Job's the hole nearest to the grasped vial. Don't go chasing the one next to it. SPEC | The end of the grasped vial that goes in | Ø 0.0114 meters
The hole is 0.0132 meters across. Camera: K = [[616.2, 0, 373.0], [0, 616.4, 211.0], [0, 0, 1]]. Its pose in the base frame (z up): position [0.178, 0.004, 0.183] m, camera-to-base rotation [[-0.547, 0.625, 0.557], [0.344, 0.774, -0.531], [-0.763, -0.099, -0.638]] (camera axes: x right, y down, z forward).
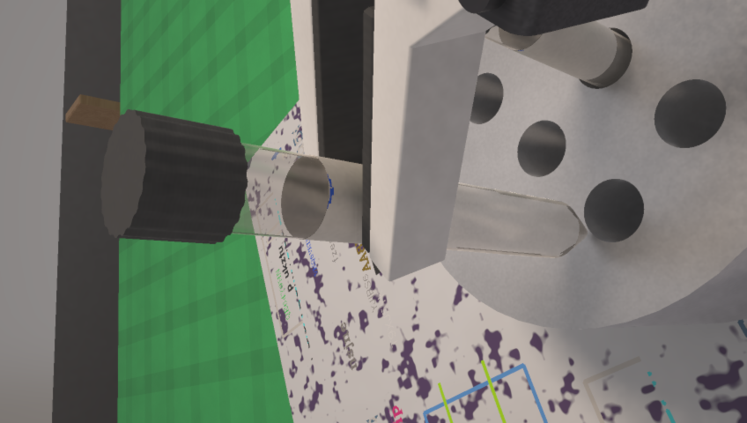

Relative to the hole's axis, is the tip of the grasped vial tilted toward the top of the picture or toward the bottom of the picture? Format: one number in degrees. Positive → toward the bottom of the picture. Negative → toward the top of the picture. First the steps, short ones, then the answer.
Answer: Tip at (581, 232)
50 mm back along its center line: (408, 210)
If it were straight, that would be at (406, 208)
The difference has a component of 1.7 px toward the bottom of the picture
At about 6.39 px/mm, that's 1.7 / 6.39 = 0.3 mm
Its rear end leans asin(0.3 / 50) = 0° that way
Final answer: 0

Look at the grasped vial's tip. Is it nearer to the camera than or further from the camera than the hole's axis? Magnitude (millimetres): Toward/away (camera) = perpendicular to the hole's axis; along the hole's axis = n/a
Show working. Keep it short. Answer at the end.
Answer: Tip at (581, 232), hole at (612, 210)
Gap along the axis ≈ 2.9 mm
Pushed straight in, it lands at (588, 233)
Its miss has a component of 19.5 px further from the camera
Scale that way ≈ 4.41 px/mm
Offset = 19.5 / 4.41 = 4.4 mm
Final answer: 4.4 mm further

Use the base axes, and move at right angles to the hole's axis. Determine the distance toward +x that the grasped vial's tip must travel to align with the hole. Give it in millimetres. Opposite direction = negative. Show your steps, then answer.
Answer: Move toward the bottom of the picture ≈ -5.6 mm, along [0.73, 0.68, 0.00]
Move further from the camera ≈ -4.4 mm, along [0.68, -0.73, 0.00]
x: -5.6 × 0.73 + -4.4 × 0.68 = -7.1 mm
Final answer: -7.1

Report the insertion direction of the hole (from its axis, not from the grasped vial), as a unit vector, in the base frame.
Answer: [0.00, 0.00, -1.00]

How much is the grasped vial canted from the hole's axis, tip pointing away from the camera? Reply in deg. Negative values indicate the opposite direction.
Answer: 1

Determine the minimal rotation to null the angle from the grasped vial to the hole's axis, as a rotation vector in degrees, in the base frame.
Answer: [1, 0, 0]

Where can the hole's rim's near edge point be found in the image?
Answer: (643, 214)

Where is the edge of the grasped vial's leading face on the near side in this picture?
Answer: (587, 233)

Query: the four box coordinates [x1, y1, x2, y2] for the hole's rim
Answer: [583, 178, 644, 242]

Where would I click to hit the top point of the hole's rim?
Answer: (618, 178)

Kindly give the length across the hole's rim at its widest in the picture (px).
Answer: 64

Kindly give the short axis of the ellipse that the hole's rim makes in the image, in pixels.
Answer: 59

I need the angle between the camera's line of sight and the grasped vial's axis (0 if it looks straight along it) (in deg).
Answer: 31

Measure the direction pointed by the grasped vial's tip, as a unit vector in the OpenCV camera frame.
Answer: [0.76, 0.09, 0.65]

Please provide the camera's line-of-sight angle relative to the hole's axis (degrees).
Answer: 29

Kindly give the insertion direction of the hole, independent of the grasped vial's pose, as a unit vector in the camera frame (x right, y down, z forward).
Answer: [0.76, 0.10, 0.64]

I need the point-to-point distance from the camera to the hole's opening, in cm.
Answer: 13.6 cm
